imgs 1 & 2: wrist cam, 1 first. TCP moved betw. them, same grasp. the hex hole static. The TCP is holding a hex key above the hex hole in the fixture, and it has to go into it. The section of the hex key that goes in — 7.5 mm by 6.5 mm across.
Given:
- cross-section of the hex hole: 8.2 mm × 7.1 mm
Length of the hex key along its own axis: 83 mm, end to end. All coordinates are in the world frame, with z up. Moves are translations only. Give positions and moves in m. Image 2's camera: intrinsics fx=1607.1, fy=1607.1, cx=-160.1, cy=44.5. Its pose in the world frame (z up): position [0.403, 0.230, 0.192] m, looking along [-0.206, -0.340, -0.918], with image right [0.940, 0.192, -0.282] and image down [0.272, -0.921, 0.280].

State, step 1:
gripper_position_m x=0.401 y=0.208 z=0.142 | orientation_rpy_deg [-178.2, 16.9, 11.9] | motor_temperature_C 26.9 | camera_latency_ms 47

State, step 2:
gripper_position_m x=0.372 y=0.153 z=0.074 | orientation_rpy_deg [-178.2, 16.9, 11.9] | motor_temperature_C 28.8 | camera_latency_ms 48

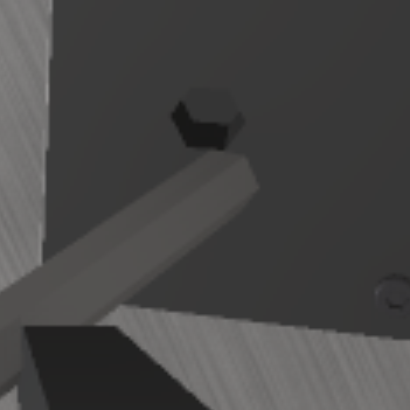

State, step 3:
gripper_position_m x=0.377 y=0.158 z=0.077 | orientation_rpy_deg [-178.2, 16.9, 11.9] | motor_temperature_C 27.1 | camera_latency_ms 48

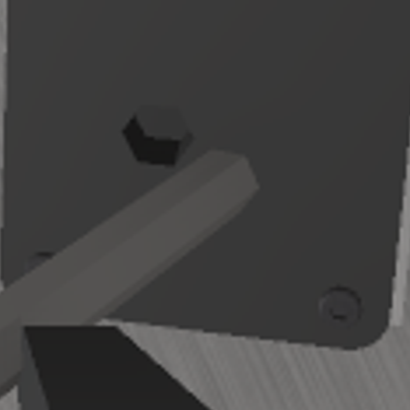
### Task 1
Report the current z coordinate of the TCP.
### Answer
0.077 m
